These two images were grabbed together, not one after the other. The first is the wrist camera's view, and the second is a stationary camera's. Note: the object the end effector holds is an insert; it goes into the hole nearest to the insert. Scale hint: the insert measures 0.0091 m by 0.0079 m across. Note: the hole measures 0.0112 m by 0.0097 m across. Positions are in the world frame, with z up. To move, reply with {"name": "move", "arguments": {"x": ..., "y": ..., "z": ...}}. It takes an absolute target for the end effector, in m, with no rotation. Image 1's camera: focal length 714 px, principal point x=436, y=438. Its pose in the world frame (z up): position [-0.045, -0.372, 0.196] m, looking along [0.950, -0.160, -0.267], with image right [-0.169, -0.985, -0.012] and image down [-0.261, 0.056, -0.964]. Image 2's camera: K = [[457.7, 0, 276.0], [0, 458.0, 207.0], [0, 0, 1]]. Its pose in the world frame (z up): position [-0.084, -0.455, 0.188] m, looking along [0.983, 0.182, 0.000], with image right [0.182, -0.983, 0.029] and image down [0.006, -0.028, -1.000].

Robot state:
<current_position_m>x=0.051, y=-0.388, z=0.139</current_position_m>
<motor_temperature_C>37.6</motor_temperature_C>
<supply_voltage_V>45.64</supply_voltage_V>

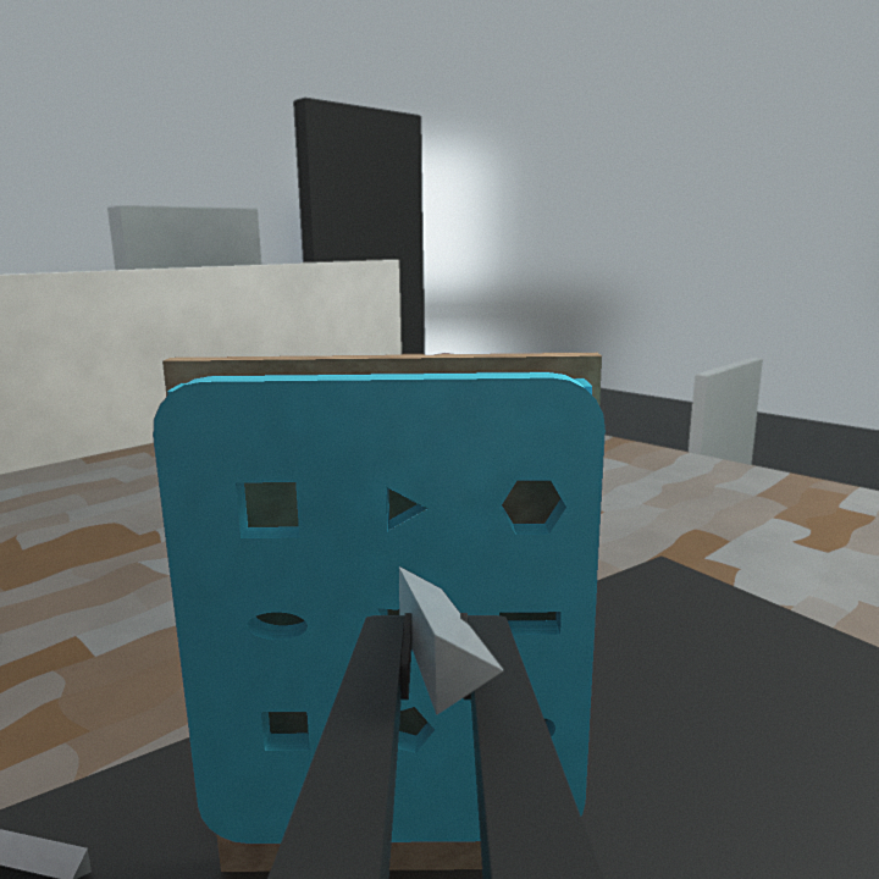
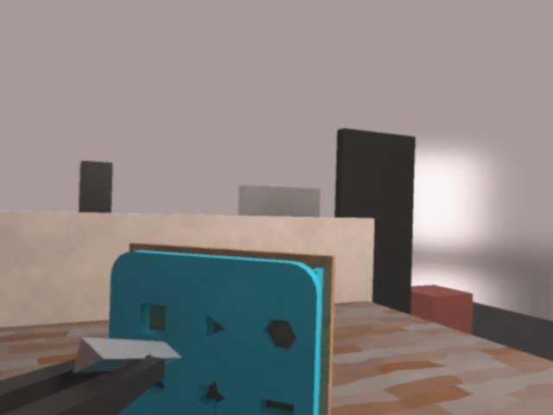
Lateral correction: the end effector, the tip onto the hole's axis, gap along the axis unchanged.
{"name": "move", "arguments": {"x": 0.052, "y": -0.384, "z": 0.139}}
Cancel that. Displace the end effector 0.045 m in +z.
{"name": "move", "arguments": {"x": 0.051, "y": -0.388, "z": 0.184}}
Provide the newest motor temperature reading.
37.6 C
